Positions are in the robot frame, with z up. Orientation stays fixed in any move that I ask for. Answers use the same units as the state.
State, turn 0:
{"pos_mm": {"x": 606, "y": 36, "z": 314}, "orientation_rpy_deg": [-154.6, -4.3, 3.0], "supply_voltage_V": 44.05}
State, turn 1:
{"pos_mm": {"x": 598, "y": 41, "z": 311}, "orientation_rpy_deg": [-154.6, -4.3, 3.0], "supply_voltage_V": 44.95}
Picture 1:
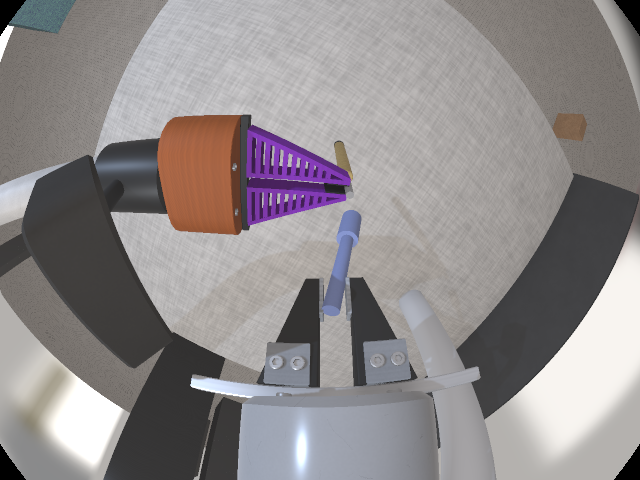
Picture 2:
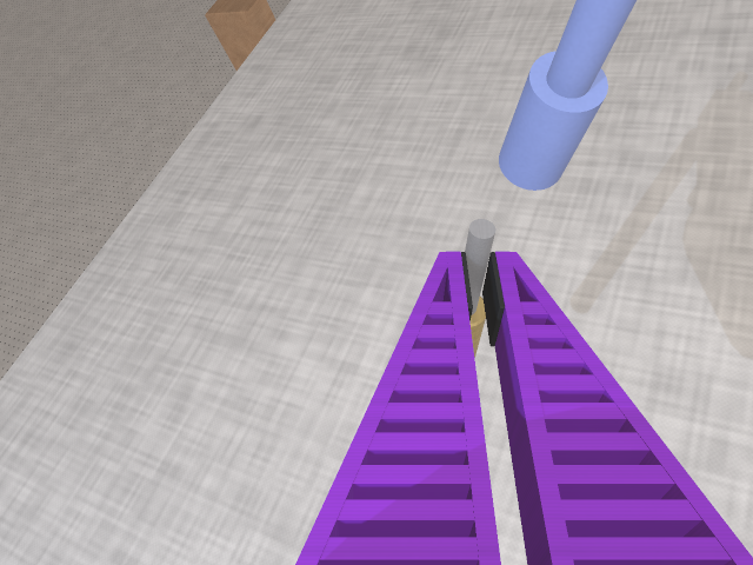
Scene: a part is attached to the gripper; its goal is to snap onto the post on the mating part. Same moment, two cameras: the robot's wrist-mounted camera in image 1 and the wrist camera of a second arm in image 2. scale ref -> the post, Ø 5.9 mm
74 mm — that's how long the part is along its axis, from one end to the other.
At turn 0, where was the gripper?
{"x": 606, "y": 36, "z": 314}

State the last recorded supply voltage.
44.95 V

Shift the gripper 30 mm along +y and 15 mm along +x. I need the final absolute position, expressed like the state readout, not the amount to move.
{"x": 613, "y": 71, "z": 311}
